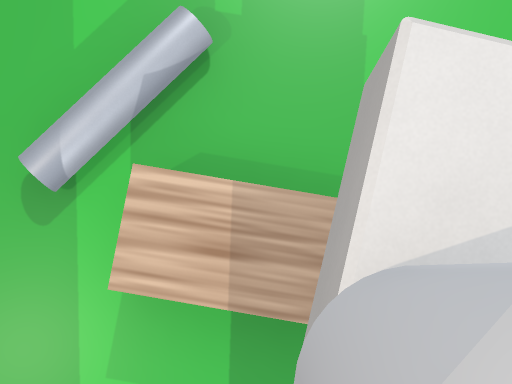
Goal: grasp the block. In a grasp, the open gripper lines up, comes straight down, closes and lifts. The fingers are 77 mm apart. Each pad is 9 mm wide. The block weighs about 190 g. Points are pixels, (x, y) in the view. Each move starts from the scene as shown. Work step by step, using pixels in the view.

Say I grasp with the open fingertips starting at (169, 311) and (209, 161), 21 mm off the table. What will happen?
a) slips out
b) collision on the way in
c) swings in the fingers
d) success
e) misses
Way in: clear.
The fingers overlap it by 28 mm from their tips.
Width at the pads: 57 mm
Once gripped, the pads press on it head-on.
Weight: about 190 g
Center of mass: (243, 248), 27 mm horizontally from the middle of where it's gripped
The pads can hold that.
Answer: d

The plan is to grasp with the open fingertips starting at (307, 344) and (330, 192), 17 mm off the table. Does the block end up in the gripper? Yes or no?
Way in: clear.
The fingers overlap it by 33 mm from their tips.
Width at the pads: 57 mm
Once gripped, the pads press on it head-on.
Weight: about 190 g
Center of mass: (243, 248), 39 mm horizontally from the middle of where it's gripped
The pads can hold that.
Answer: Yes

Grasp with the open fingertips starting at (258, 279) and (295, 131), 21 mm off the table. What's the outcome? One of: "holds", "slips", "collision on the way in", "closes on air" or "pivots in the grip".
Way in: a finger hits the block at (246, 280).
Answer: collision on the way in
